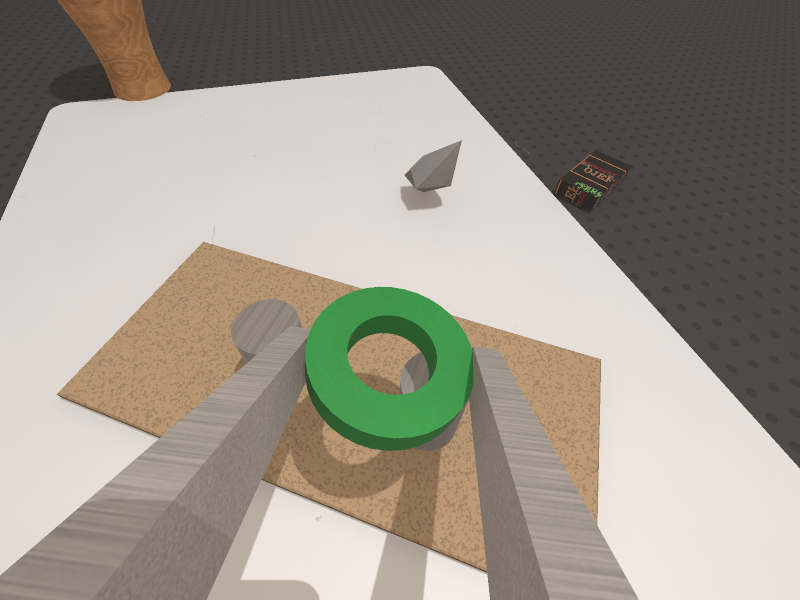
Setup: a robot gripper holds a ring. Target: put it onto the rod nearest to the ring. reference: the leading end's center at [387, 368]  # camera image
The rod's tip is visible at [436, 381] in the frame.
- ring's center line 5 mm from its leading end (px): [390, 359]
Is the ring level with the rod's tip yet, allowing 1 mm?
no
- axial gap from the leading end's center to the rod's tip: 13.0 mm
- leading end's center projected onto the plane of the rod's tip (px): [386, 389]
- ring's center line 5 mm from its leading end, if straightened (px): [387, 359]
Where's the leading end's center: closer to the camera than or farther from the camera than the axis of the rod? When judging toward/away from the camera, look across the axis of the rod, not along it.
closer
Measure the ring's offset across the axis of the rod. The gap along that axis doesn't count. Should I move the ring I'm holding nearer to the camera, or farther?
I should move it farther.
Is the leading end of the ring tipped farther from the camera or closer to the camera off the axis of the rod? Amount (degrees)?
2° closer
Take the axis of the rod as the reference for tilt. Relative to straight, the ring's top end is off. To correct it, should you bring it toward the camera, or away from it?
toward
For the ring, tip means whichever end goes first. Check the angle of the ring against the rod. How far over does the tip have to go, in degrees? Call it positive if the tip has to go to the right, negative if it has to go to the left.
+8°
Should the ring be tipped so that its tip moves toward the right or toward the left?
Its tip should move toward the right.
